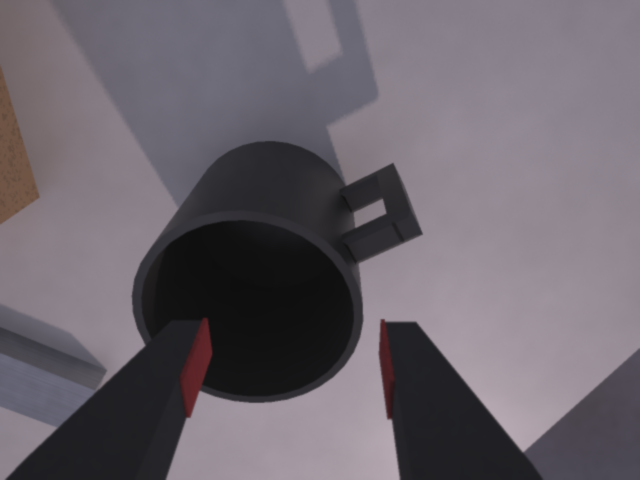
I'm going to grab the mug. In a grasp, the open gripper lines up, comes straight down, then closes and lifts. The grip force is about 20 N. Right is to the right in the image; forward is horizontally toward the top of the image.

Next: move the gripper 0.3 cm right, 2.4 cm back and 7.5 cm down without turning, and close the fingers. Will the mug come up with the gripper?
Yes.

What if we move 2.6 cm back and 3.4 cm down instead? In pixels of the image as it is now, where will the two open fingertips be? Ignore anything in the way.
[238, 334] and [367, 335]

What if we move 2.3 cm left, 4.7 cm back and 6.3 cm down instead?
[201, 333] and [307, 333]
